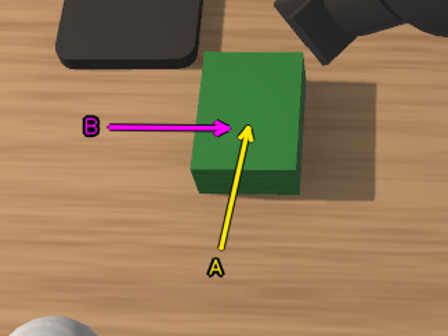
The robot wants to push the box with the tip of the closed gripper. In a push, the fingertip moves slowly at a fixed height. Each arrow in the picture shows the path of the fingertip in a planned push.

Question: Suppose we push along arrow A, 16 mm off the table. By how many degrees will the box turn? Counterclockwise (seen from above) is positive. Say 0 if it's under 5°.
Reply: 0
